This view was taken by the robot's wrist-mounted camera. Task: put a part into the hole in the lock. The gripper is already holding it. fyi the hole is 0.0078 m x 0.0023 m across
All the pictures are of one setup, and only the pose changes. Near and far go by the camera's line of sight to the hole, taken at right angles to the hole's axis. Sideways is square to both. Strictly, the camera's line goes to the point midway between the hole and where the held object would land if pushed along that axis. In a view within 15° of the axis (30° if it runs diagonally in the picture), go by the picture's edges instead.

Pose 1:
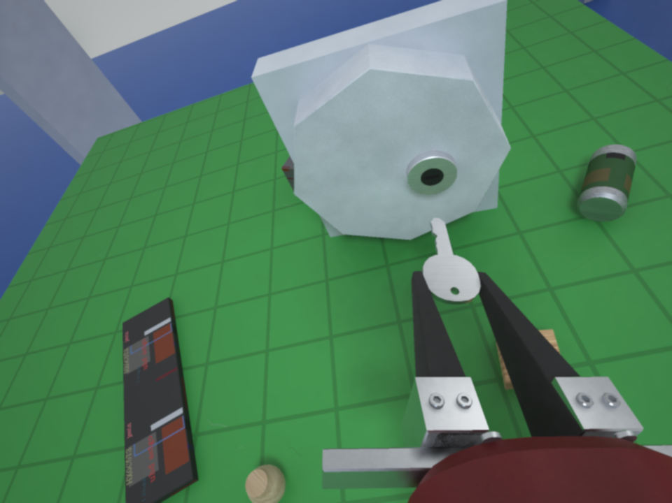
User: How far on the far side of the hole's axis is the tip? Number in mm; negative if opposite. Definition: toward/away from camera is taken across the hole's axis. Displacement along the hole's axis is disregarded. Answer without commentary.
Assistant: -7.4
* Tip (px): (435, 219)

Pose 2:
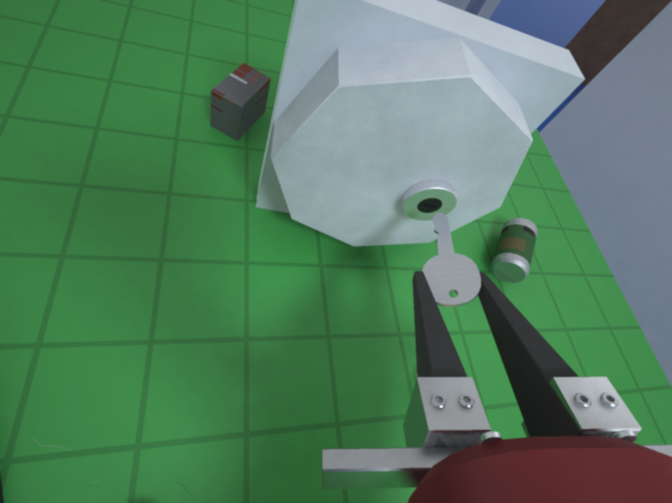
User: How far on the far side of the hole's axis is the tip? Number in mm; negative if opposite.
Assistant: -10.2
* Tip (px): (438, 213)

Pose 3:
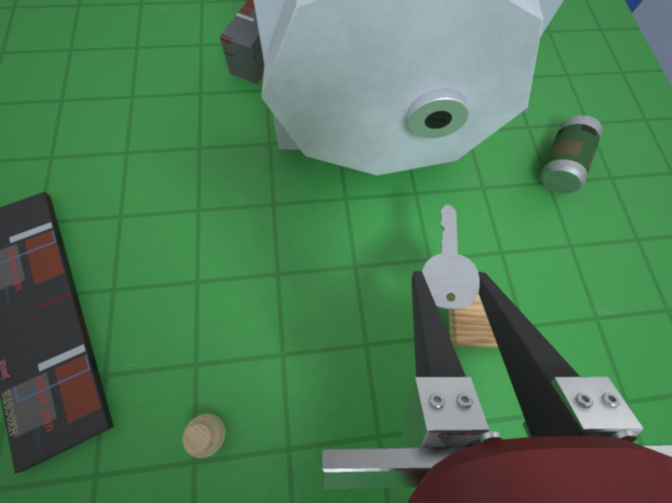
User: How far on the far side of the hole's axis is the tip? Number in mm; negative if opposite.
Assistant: +8.5
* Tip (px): (447, 205)

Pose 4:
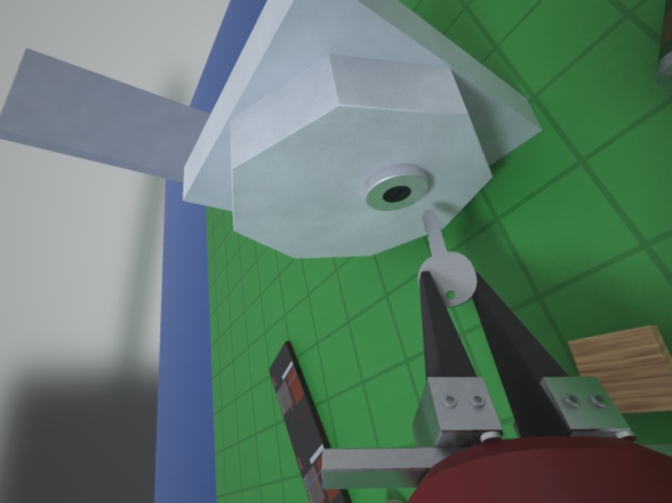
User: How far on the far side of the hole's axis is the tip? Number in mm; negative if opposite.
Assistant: +18.4
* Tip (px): (426, 211)

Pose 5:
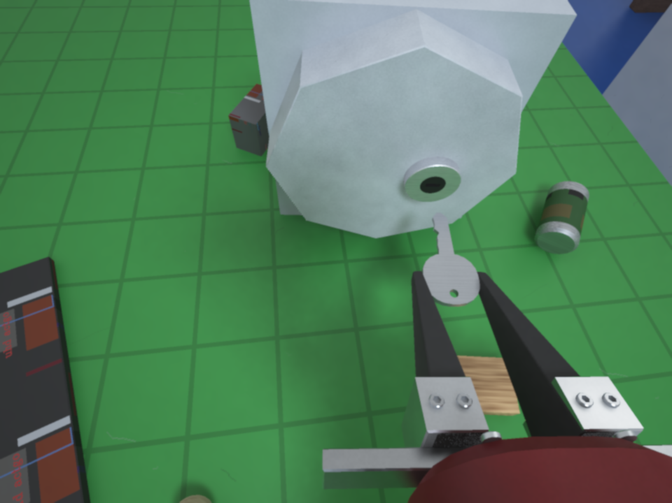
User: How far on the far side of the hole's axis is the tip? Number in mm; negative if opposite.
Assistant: 0.0
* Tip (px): (438, 213)

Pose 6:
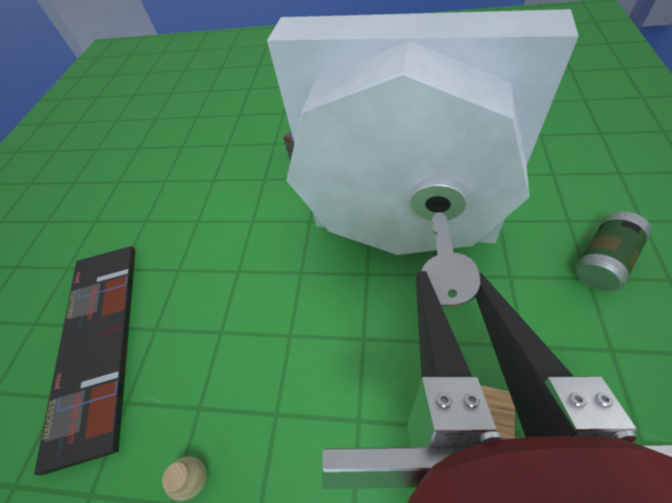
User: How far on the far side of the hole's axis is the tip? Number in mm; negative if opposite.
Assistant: -7.8
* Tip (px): (437, 213)

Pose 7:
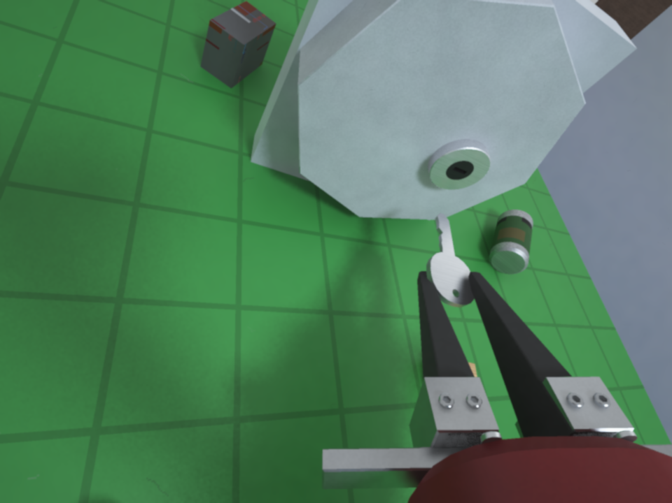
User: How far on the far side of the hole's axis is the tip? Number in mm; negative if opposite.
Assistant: +9.9
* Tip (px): (440, 214)
